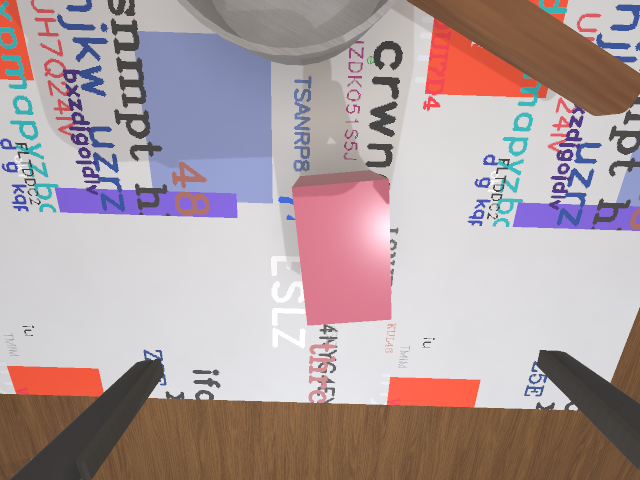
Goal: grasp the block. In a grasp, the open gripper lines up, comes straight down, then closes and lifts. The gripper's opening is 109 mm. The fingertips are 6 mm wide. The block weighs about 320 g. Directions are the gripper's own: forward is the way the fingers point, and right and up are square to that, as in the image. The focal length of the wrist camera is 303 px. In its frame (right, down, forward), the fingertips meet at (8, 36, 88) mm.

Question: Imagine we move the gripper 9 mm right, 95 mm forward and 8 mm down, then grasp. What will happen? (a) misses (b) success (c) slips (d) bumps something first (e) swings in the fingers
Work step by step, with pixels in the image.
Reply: Open fingertips: (259, 267) and (442, 262)
Their height above the table: 75 mm
Way in: clear.
Between the pads: nothing. They close 6 mm short of it.
Answer: a
